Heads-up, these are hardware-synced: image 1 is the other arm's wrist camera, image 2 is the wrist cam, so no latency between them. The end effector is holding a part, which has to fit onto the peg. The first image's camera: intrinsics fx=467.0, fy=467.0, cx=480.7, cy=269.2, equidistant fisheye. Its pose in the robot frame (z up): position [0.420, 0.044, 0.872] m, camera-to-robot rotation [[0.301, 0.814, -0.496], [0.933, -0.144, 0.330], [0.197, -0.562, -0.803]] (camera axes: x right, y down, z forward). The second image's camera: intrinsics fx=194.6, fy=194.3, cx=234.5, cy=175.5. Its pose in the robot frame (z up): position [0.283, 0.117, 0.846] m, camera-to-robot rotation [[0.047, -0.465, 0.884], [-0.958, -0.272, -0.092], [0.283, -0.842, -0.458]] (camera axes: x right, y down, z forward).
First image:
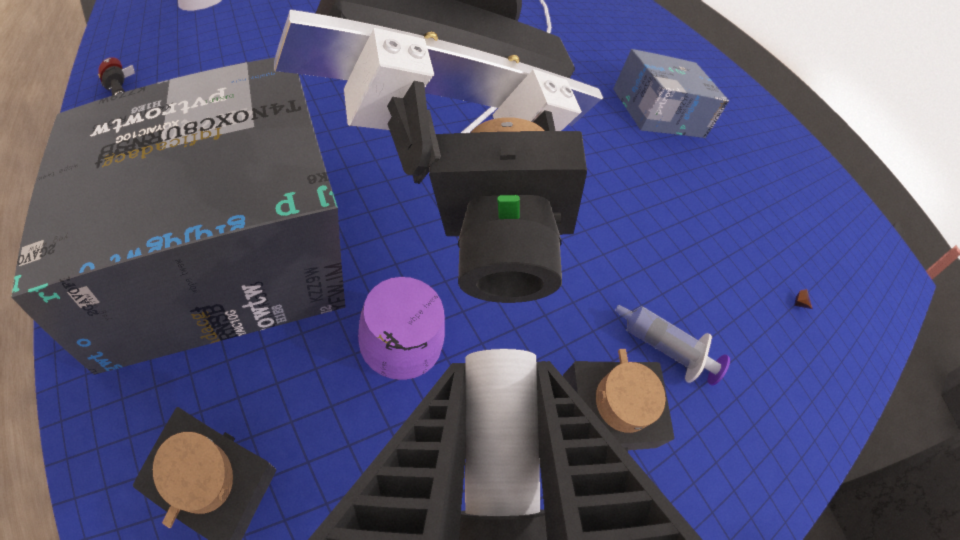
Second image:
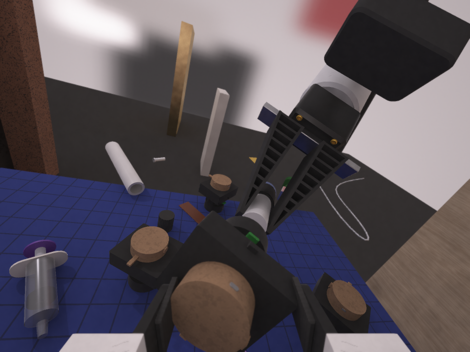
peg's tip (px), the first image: (500, 357)
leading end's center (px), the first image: (510, 285)
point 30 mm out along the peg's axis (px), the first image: (498, 253)
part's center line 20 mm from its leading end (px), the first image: (509, 222)
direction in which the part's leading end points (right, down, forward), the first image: [-0.01, 0.91, -0.41]
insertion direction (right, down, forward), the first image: [0.00, 0.91, -0.41]
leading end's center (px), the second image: (242, 239)
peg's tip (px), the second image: (252, 225)
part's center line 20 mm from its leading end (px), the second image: (232, 262)
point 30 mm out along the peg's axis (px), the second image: (243, 252)
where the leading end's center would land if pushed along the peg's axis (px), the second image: (248, 223)
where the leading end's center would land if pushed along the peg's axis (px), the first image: (512, 358)

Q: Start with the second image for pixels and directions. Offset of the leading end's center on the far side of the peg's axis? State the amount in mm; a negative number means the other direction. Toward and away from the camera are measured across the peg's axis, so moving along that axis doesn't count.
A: -0.2

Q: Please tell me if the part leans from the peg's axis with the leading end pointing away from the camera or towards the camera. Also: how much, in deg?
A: 0°

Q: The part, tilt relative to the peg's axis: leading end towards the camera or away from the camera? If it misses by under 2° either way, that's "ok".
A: ok

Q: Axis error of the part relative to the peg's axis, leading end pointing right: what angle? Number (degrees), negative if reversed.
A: +1
